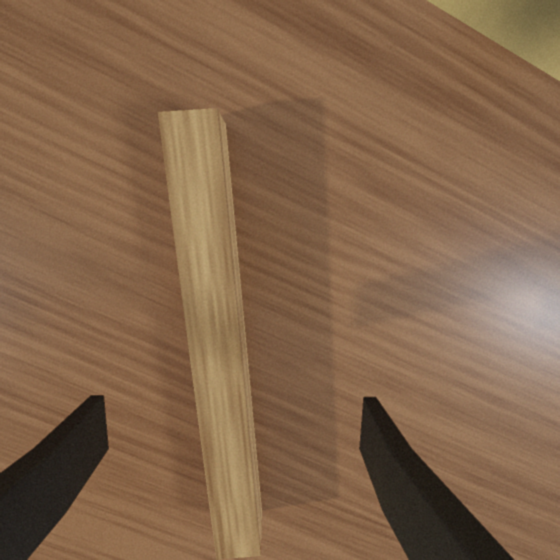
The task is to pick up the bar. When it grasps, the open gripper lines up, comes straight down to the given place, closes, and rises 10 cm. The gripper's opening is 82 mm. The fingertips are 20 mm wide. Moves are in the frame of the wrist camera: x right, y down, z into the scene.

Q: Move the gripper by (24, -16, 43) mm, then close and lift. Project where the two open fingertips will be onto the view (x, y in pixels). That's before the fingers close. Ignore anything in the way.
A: (208, 347) and (391, 349)

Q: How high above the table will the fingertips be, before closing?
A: 14 mm

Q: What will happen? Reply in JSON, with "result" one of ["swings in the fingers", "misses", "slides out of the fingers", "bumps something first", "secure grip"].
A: {"result": "bumps something first"}

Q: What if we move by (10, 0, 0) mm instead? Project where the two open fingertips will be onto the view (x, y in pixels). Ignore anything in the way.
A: (137, 422) and (391, 423)

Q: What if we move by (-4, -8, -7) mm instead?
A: (81, 405) and (353, 406)
